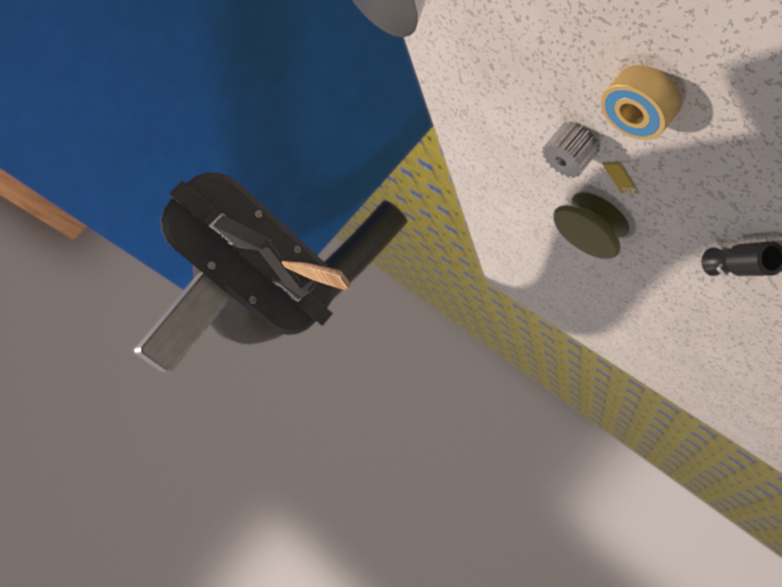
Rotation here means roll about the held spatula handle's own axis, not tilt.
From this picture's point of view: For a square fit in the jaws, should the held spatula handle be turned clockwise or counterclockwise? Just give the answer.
Counterclockwise
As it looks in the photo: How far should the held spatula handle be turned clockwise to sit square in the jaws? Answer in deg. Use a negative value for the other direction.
-11
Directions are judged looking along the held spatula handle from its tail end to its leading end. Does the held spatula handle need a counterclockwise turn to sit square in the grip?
No
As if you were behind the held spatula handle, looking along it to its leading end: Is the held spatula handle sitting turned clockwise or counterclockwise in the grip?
Counterclockwise
